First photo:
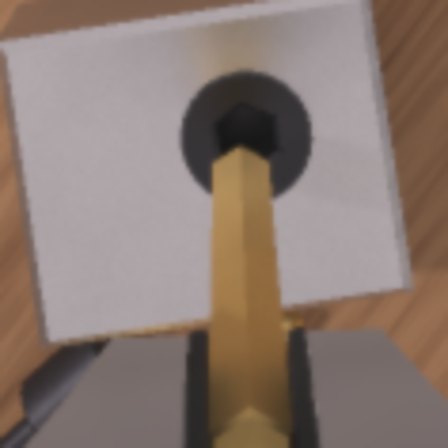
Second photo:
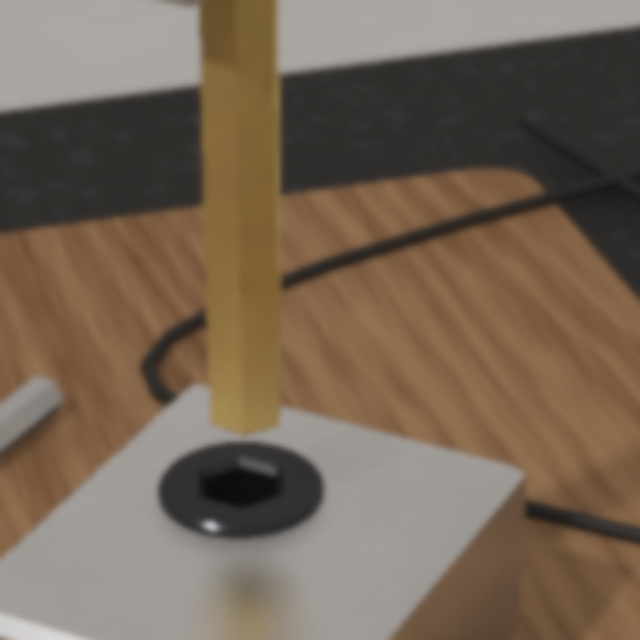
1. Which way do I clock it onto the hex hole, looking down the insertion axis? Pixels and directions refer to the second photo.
Counterclockwise
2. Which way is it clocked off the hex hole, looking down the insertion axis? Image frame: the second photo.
Clockwise
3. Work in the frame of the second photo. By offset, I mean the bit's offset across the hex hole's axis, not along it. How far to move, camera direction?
1.7 mm away from the camera.
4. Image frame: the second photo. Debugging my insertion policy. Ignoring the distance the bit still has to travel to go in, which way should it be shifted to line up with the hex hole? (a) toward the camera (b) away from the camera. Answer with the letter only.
b
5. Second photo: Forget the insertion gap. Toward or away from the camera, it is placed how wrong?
Too much toward the camera
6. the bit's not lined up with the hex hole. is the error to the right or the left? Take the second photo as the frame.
to the right
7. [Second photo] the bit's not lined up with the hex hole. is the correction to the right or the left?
to the left
